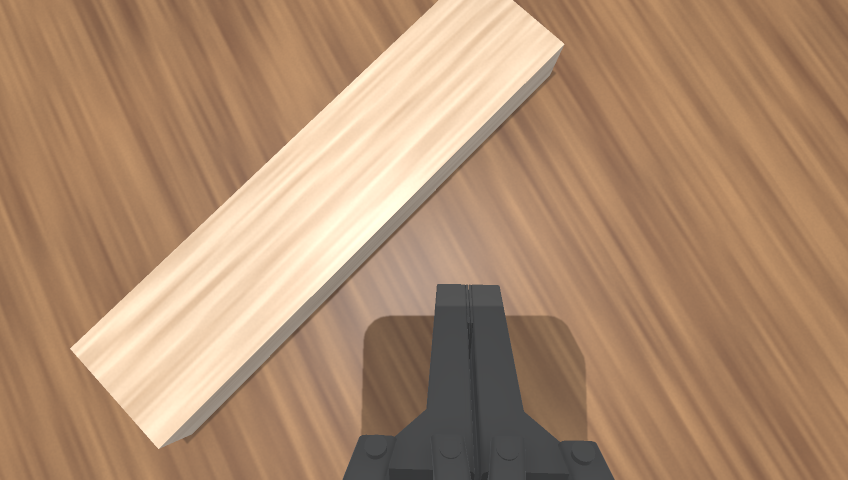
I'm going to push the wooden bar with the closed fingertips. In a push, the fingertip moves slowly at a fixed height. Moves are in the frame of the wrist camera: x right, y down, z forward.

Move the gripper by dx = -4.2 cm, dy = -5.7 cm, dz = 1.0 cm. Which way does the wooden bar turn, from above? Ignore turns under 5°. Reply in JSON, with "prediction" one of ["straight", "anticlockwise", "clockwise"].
{"prediction": "anticlockwise"}

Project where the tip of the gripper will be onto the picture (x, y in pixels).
(331, 127)

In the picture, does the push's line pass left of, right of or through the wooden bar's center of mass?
Right of it

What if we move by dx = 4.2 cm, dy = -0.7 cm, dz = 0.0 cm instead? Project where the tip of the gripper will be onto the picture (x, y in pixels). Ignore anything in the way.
(608, 290)

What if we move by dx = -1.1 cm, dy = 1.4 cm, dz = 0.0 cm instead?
(430, 361)

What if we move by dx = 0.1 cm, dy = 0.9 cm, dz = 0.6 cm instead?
(466, 338)
